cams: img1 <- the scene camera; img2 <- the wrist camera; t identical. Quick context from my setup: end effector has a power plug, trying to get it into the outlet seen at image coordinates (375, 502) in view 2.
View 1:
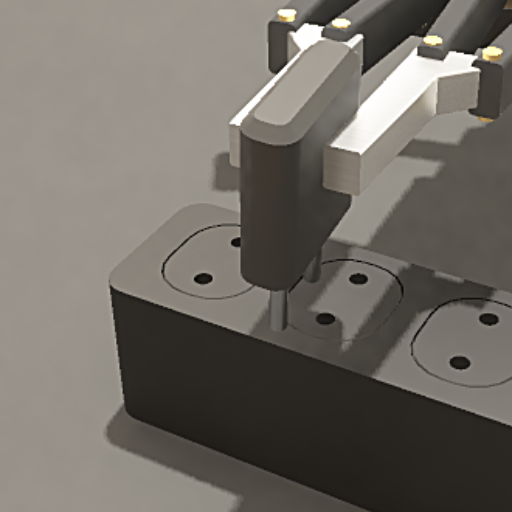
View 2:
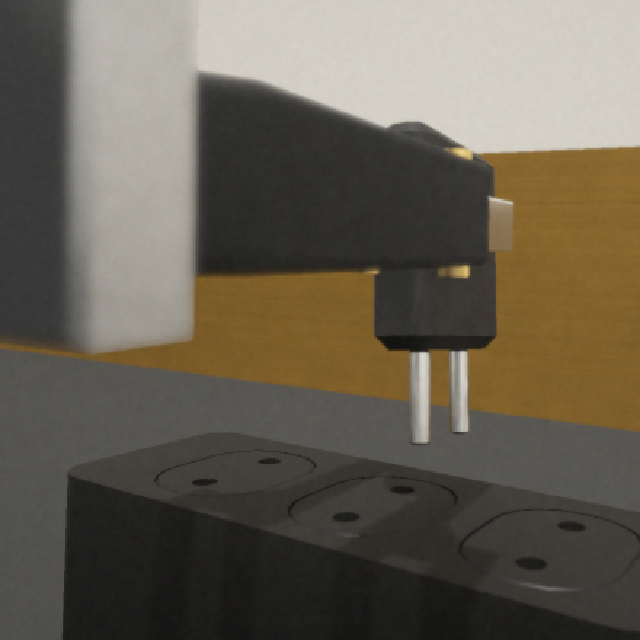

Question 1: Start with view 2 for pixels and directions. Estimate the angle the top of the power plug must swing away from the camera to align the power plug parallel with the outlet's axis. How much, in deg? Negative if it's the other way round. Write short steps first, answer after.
If it were straight, the power plug would be seen about 76° from end-on
It's seen about 83° from end-on
Its top leans 83 - 76 = 7° farther from the camera, so its bottom points closer to the camera
Answer: -7

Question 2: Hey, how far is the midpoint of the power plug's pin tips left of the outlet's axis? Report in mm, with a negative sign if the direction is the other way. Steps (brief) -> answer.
Bottom at (440, 438), outlet at (375, 502)
Gap along the axis ≈ 9.6 mm
Pushed straight in, it lands at (439, 483)
Its miss has a component of 62.5 px right
Scale that way ≈ 4.9 px/mm
Offset = 62.5 / 4.9 = 12.8 mm
Answer: -12.8

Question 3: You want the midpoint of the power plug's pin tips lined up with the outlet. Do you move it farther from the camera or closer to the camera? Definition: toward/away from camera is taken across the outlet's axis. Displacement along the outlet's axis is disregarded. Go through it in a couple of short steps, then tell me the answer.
View 2: bottom at (440, 438), outlet at (375, 502)
View 1: bottom at (295, 301), outlet at (342, 298)
Let g be the gap along the axis, d the offset away from view 2's camera, and s the offset to the right in view 2
s ≈ 12.8 mm
In view 2 it looks 13.1 mm out along the axis: 0.95 g + 0.32 d - 0.01 s = 13.1
In view 1 it looks -1.0 mm out along the axis: 0.79 g - 0.61 d - 0.06 s = -1.0
Solving: g = 9.6 mm, d = 12.8 mm
Answer: closer

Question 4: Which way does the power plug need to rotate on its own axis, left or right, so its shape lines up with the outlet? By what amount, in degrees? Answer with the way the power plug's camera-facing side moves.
3 degrees left

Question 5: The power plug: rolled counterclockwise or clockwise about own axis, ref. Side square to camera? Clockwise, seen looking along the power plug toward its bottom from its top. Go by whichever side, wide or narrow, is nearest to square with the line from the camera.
clockwise
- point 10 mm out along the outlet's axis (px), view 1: (342, 267)
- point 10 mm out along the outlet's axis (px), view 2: (377, 451)
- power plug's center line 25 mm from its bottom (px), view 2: (440, 321)
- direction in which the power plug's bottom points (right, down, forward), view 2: [0.01, 0.99, -0.11]
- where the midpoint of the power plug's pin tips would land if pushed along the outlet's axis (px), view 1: (295, 332)

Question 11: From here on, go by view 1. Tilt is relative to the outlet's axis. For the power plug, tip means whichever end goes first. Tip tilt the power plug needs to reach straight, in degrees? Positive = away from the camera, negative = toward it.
-6°

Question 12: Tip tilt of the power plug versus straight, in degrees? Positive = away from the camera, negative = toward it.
+6°
